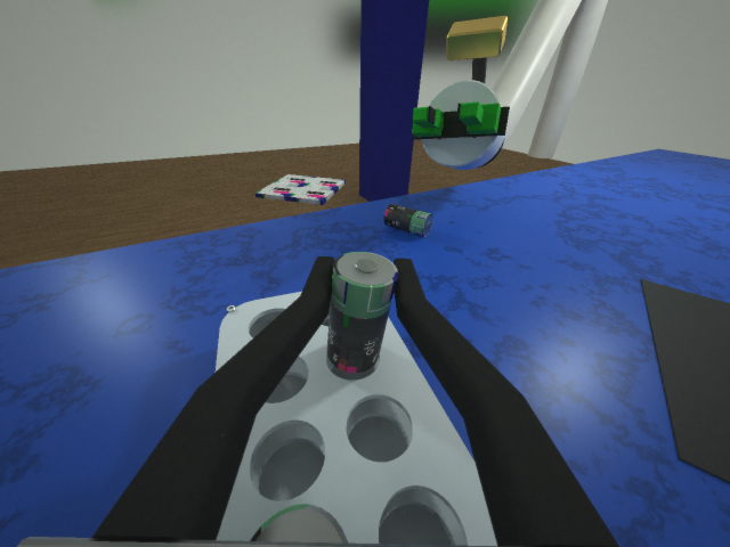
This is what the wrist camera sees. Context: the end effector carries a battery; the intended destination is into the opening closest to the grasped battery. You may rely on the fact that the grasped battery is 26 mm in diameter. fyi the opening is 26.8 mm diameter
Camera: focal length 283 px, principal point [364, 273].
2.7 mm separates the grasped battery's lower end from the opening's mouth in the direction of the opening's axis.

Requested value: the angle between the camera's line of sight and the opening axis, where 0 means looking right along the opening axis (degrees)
39°

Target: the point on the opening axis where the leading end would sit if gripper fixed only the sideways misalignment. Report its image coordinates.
[353, 353]

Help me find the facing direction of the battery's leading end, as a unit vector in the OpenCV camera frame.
[-0.13, 0.82, 0.56]

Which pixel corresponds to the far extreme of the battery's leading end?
[353, 332]

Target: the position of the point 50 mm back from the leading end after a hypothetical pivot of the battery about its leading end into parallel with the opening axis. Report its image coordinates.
[352, 266]

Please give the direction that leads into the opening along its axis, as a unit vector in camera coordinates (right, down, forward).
[-0.02, 0.83, 0.56]

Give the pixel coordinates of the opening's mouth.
[353, 356]

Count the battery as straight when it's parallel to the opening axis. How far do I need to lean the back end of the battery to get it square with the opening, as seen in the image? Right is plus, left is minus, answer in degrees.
-6°

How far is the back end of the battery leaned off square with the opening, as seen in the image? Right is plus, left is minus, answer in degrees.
6°

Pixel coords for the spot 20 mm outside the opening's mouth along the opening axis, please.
[353, 328]

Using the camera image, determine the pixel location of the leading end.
[353, 351]

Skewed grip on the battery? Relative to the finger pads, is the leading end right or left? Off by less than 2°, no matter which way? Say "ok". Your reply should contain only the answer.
Left

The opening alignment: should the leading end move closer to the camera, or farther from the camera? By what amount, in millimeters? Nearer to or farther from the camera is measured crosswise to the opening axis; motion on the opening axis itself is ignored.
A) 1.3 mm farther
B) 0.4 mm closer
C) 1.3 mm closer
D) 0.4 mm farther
C

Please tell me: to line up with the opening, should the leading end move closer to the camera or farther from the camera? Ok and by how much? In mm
Closer, 1.3 mm

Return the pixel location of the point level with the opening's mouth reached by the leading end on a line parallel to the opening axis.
[353, 354]
